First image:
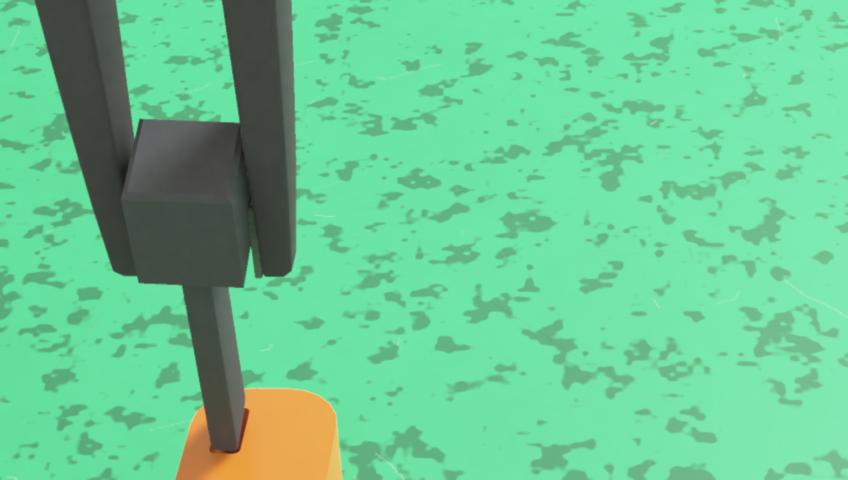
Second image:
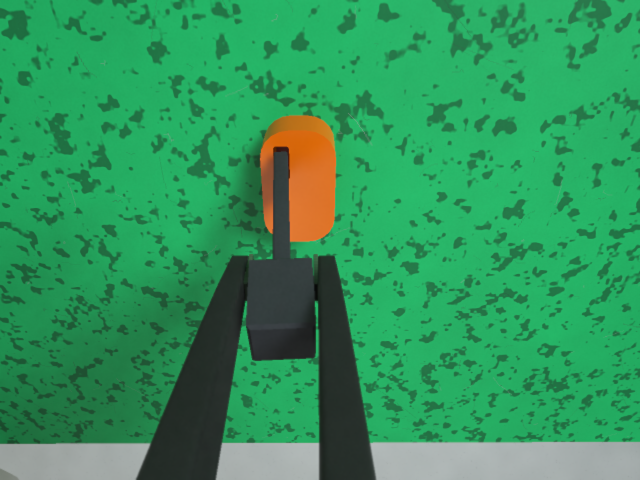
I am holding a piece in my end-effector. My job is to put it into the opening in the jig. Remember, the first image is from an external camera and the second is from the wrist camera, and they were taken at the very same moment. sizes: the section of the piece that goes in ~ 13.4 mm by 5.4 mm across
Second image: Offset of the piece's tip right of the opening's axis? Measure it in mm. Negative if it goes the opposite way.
0.0
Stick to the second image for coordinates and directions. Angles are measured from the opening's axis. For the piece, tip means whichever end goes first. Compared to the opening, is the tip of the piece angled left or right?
Left.
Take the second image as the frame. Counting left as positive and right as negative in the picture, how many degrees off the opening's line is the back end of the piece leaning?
-6°
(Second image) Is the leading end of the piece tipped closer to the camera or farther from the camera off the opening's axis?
Closer
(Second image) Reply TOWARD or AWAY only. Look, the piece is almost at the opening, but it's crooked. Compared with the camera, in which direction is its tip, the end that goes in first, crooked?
TOWARD
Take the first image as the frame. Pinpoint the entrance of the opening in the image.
[229, 430]
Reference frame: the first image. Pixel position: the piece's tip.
[228, 422]
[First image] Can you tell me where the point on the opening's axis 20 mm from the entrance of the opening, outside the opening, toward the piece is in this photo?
[218, 351]
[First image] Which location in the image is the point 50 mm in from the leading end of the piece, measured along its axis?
[202, 264]
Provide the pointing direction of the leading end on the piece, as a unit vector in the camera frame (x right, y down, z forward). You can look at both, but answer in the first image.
[0.02, 0.64, 0.77]
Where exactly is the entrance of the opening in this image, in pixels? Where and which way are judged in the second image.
[281, 163]
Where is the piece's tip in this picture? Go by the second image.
[281, 165]
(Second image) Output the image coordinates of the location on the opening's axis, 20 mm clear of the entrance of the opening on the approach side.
[278, 185]
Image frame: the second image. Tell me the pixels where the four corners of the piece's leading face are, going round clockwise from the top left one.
[273, 151], [287, 151], [288, 178], [275, 178]
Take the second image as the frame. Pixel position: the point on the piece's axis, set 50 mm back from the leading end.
[282, 264]
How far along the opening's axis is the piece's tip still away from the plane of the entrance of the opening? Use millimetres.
2.0 mm
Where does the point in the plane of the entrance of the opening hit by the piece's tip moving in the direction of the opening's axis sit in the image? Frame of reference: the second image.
[281, 163]
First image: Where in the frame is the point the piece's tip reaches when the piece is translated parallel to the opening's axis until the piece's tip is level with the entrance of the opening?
[229, 430]
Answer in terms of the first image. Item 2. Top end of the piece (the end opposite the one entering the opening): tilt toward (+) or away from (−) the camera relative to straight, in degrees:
16°
